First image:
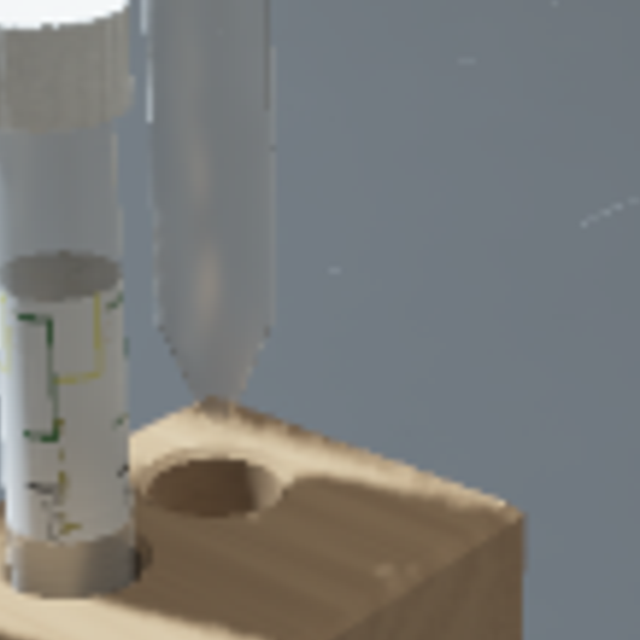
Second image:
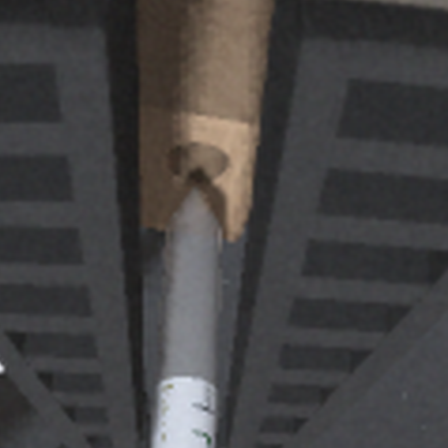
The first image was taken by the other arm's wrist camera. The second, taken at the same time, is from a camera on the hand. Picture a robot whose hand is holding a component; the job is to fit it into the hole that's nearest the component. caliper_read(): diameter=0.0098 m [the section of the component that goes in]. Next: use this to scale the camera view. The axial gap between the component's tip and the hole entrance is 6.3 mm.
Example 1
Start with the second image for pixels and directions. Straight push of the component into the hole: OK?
Yes. It's lined up and straight, so push it straight in.
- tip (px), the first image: [216, 414]
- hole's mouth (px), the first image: [214, 480]
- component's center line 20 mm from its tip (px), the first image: [211, 193]
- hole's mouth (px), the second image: [197, 165]
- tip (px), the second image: [195, 192]
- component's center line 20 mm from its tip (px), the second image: [191, 283]
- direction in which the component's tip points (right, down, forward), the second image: [0.05, -0.92, 0.40]
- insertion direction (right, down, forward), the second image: [0.05, -0.92, 0.40]
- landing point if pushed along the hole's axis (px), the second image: [196, 167]
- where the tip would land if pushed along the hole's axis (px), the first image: [218, 480]

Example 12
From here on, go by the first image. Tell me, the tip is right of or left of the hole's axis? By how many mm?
0.3 mm right
